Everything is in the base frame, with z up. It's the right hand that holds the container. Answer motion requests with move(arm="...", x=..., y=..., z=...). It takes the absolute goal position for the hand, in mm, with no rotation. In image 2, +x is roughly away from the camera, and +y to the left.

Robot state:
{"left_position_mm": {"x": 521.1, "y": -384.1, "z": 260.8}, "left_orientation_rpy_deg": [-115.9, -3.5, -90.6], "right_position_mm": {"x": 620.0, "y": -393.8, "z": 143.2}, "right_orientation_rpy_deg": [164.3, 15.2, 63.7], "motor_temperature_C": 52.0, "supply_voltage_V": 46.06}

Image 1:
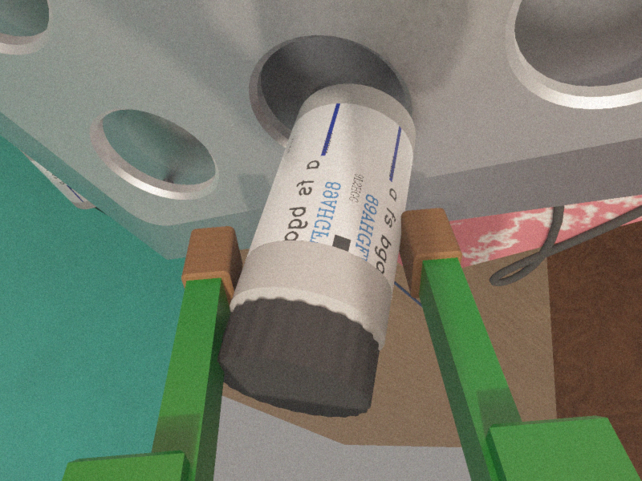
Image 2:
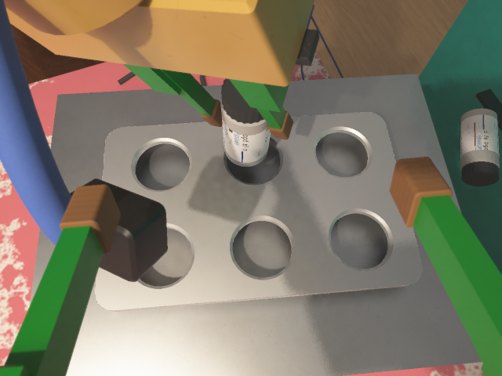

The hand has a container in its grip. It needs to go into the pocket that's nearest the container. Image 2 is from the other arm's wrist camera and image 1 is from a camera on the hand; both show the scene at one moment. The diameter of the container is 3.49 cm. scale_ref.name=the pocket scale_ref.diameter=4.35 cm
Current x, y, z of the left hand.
{"x": 521.1, "y": -384.1, "z": 260.8}

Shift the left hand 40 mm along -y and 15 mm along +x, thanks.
move(arm="left", x=536.1, y=-424.1, z=260.8)
